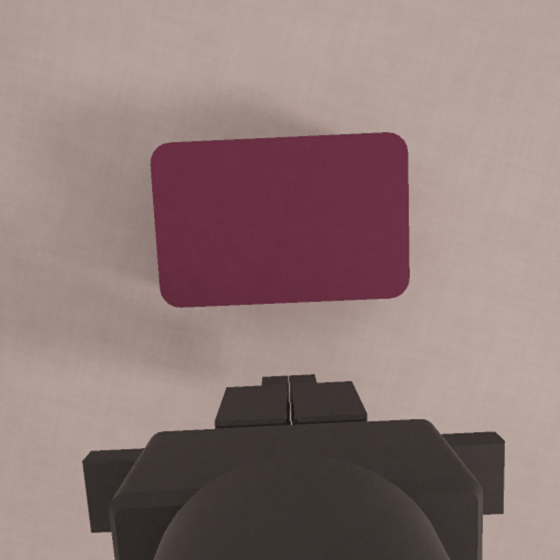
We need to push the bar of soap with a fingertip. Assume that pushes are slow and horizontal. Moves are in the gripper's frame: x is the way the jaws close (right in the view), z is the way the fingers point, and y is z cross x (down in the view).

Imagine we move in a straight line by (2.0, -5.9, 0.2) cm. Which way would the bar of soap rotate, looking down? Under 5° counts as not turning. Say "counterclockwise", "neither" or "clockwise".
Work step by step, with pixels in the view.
The push goes from (290, 402) to (334, 253).
In the view, it goes mostly up.
The center of mass is at (281, 223).
The push's line passes right of the center of mass.
Pushing up, right of the center of mass, turns it counterclockwise.
Answer: counterclockwise

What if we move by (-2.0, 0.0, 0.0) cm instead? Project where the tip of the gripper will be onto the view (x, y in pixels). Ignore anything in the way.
(239, 405)

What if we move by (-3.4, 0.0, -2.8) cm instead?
(188, 444)

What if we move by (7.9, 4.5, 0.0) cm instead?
(486, 497)
